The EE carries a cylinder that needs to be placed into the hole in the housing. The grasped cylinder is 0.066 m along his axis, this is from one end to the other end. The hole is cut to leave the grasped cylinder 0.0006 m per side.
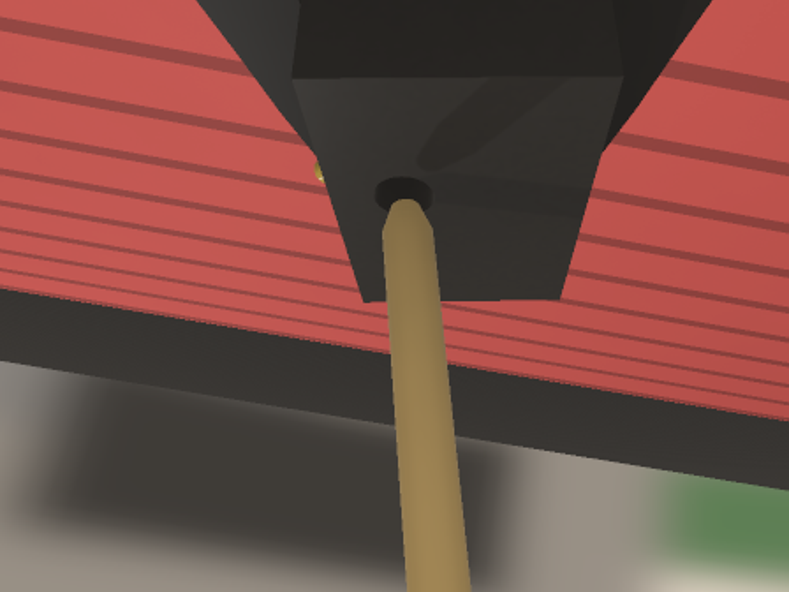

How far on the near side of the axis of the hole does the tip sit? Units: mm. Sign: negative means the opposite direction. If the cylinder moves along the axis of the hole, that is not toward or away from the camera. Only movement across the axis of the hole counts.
1.7
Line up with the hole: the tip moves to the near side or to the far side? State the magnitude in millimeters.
far side, 1.7 mm
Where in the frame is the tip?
(405, 208)
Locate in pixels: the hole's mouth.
(404, 196)
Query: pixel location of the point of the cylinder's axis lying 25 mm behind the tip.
(432, 518)
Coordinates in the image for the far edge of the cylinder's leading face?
(405, 216)
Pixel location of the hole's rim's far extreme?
(403, 215)
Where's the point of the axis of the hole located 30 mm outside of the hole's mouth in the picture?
(394, 563)
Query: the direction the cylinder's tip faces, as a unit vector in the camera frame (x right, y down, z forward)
[-0.12, -0.92, 0.38]
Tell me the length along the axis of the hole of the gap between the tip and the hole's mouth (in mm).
2.4 mm
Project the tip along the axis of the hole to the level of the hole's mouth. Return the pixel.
(406, 183)
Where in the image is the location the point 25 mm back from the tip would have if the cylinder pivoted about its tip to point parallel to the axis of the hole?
(397, 520)
